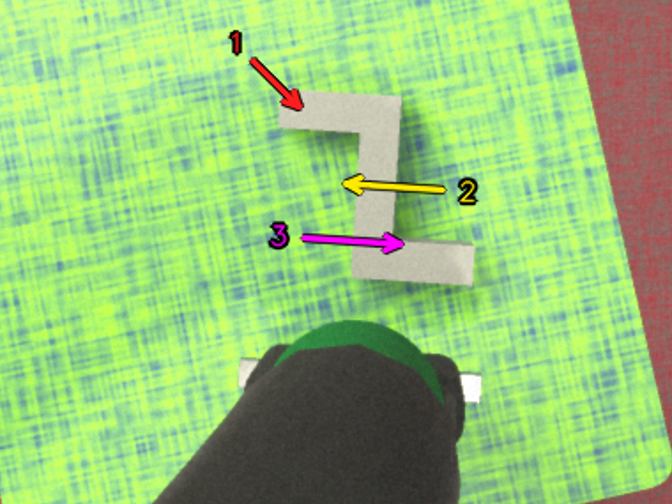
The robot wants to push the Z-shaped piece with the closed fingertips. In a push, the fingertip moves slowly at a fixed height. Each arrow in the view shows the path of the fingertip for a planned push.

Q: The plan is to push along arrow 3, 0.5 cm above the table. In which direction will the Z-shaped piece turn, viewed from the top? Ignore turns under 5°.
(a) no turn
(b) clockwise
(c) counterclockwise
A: c

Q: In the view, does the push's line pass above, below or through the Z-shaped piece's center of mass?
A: Below it

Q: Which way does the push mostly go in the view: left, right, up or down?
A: right
